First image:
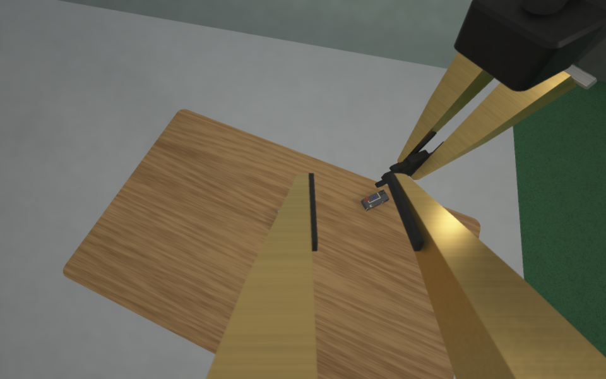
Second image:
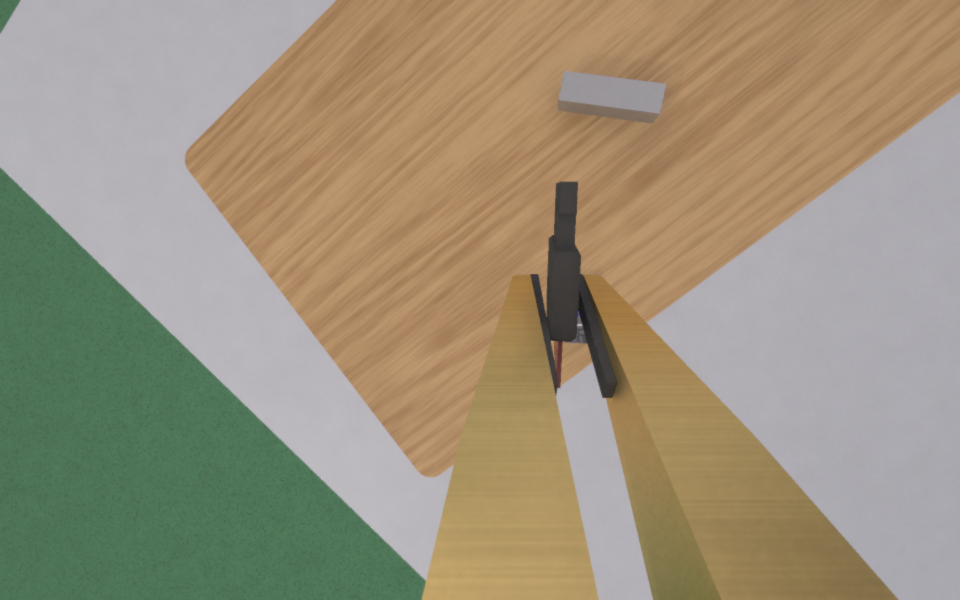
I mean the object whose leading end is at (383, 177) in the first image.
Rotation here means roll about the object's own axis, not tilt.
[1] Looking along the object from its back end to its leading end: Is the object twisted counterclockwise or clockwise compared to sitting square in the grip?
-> Counterclockwise

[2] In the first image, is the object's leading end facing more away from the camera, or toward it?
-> Toward

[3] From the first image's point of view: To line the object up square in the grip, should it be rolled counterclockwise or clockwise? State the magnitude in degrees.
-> 8.6° counterclockwise
